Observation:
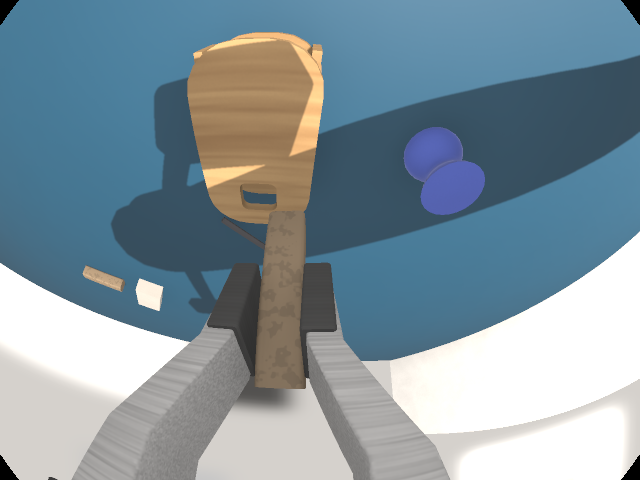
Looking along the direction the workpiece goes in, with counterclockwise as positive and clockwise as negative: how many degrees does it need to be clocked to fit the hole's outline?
-7°
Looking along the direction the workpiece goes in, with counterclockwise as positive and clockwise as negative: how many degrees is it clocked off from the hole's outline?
7°
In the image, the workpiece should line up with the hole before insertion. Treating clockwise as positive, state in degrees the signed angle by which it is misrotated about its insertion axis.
-7°
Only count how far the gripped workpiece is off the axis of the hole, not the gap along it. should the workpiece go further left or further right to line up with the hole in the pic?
further left
